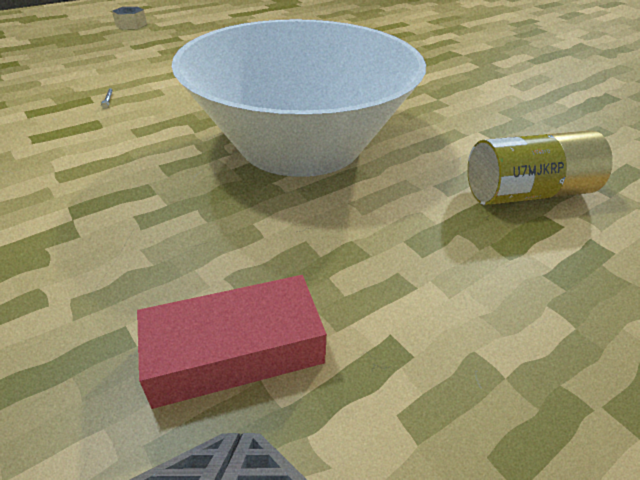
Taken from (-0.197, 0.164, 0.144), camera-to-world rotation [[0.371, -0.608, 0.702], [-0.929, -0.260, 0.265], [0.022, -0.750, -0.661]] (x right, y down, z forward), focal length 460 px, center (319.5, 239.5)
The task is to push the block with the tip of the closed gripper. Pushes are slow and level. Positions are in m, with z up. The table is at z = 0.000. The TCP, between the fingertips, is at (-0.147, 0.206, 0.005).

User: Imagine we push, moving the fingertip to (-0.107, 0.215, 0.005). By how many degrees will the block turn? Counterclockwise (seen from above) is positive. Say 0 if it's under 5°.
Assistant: 27
